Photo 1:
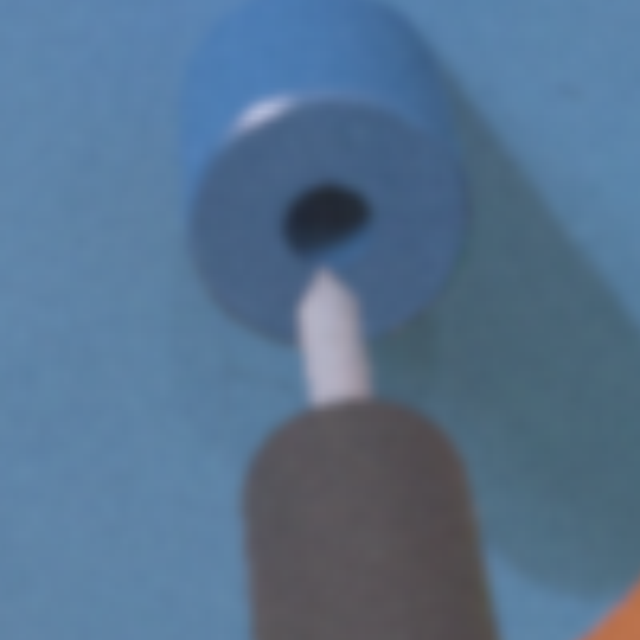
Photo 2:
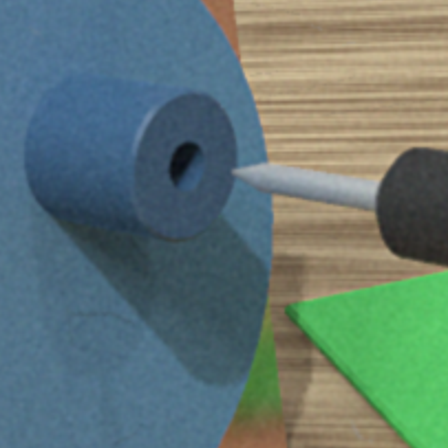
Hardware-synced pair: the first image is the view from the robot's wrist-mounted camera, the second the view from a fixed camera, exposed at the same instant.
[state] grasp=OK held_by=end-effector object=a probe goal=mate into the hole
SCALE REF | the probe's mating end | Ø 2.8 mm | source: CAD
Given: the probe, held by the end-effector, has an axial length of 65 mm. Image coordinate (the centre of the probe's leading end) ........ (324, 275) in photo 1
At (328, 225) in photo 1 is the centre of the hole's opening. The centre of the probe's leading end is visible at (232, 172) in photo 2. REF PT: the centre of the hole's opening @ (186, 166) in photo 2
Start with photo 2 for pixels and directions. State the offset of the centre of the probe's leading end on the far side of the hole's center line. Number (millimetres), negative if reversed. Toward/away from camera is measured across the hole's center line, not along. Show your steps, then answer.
Photo 2: tip at (232, 172), hole at (186, 166)
Photo 1: tip at (324, 275), hole at (328, 225)
Let g be the gap along the axis, d the offset away from photo 2's camera, and s the offset downward in photo 2
s ≈ -0.2 mm
In photo 2 it looks 4.4 mm out along the axis: 0.72 g + 0.69 d = 4.4
In photo 1 it looks -0.6 mm across the axis (right is positive): 0.85 d - 0.53 s = -0.6
Solving: g = 6.9 mm, d = -0.8 mm
So: -0.8
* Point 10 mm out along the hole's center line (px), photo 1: (341, 313)
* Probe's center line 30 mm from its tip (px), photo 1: (368, 593)
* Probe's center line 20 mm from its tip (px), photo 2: (395, 200)
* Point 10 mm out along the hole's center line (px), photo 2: (263, 179)
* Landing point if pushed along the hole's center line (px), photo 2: (181, 163)
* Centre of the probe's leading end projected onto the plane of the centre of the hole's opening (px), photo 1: (316, 217)
